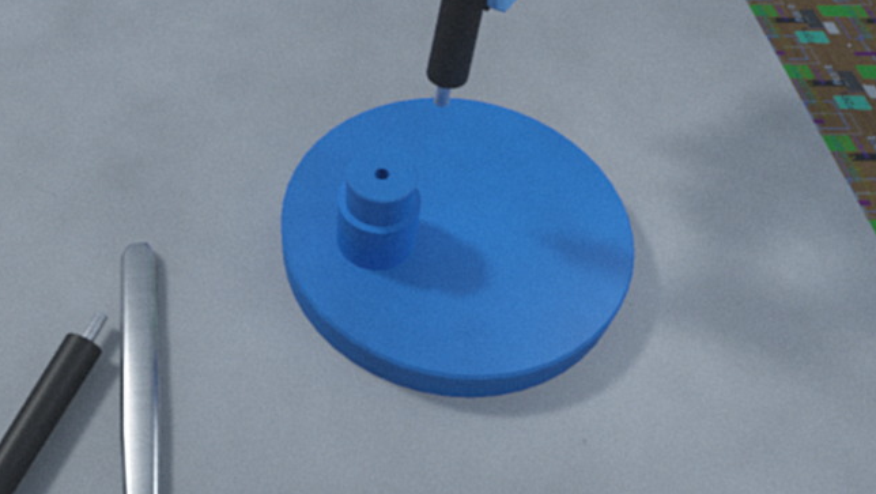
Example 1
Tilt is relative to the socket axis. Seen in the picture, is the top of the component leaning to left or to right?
right

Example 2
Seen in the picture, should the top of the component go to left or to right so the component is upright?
left

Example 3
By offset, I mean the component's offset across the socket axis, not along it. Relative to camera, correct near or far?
Near

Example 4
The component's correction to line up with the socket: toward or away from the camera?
Toward

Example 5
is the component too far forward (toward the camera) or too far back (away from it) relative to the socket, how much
too far back, 16.2 mm

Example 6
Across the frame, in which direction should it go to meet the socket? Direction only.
left
